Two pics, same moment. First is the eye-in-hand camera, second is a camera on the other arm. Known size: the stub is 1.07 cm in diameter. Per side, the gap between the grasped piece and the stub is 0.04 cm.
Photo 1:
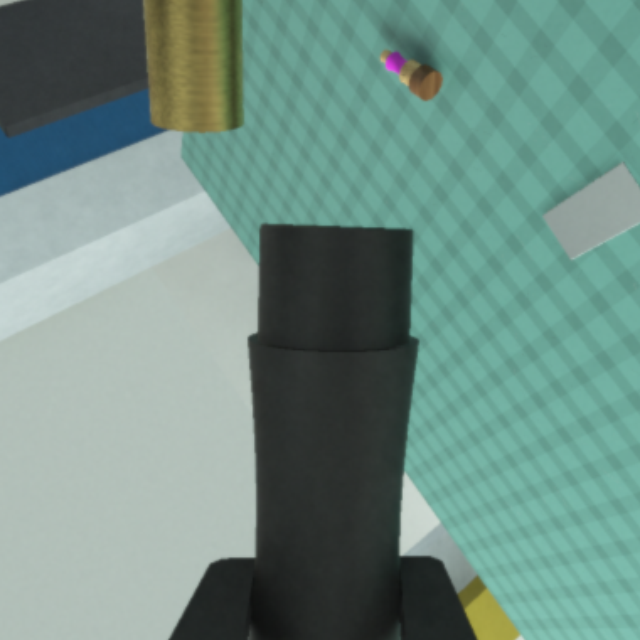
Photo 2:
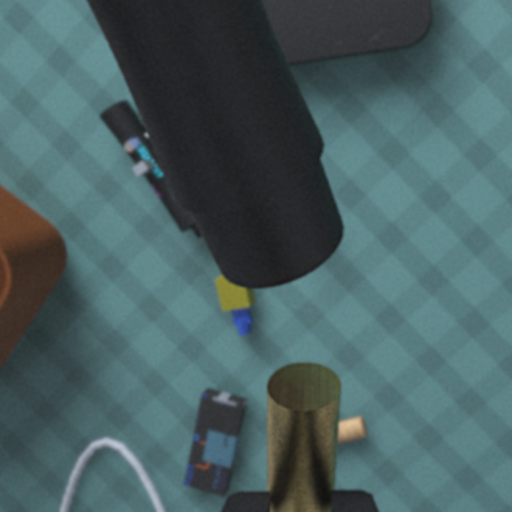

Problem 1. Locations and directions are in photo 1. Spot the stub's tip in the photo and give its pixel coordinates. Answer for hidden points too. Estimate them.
(198, 121)
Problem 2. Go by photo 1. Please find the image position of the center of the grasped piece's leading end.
(337, 226)
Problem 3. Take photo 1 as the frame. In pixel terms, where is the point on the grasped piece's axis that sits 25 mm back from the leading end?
(332, 409)
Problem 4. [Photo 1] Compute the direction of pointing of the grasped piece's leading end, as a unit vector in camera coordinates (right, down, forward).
[0.04, -1.00, -0.05]
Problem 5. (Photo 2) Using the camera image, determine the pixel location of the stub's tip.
(304, 385)
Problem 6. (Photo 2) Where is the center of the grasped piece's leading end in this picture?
(282, 245)
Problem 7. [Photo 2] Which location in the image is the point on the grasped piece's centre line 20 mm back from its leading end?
(235, 136)
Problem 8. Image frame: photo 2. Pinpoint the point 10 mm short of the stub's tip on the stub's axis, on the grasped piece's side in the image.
(306, 328)
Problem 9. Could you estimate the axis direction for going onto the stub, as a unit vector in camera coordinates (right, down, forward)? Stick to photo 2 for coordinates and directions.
[-0.08, 0.89, 0.44]
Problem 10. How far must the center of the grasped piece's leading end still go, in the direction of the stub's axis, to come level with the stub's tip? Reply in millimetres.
14 mm
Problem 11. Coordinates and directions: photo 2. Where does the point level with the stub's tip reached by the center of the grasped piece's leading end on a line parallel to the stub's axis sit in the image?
(281, 317)
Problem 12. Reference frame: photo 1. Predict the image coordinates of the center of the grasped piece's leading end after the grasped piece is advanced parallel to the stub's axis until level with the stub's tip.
(341, 125)
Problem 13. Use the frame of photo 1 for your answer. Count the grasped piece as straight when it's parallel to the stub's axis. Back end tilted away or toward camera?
toward
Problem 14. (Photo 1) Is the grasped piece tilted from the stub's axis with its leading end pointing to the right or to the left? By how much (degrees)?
1° right
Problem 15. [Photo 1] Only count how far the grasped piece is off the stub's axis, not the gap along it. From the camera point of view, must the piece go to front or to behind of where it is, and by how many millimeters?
To front, 1 mm
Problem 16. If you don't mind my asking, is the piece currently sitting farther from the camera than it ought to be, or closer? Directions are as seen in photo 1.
farther
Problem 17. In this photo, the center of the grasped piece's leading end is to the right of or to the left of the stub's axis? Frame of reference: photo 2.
left
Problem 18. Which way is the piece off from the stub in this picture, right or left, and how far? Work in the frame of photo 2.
Left, 4 mm
